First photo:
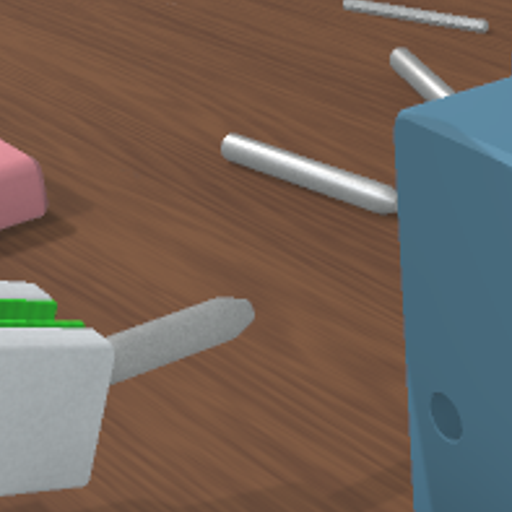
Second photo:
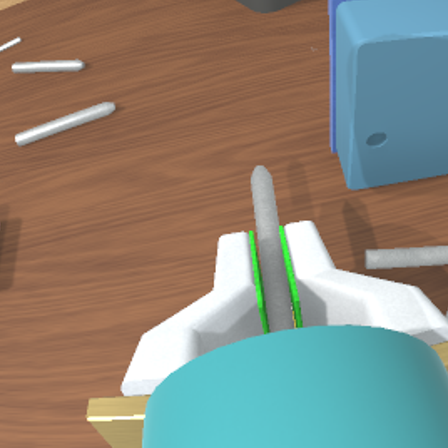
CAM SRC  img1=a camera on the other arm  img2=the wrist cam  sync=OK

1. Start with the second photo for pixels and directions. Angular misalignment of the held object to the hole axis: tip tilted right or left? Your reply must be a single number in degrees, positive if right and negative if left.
0

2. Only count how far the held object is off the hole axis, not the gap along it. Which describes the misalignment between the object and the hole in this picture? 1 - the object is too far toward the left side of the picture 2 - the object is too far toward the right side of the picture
1

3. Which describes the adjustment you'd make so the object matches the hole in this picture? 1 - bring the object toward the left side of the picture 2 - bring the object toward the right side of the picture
2
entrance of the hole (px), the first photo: (444, 417)
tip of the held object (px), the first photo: (248, 309)
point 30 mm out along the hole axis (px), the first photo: (270, 495)
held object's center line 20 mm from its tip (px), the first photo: (138, 350)
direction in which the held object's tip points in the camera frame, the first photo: [0.78, -0.36, 0.51]
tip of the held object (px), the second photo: (259, 168)
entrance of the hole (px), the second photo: (377, 140)
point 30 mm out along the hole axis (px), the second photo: (401, 209)
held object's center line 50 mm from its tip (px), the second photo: (279, 307)
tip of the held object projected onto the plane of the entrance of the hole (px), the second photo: (257, 153)
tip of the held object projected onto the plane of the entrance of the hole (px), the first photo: (283, 297)
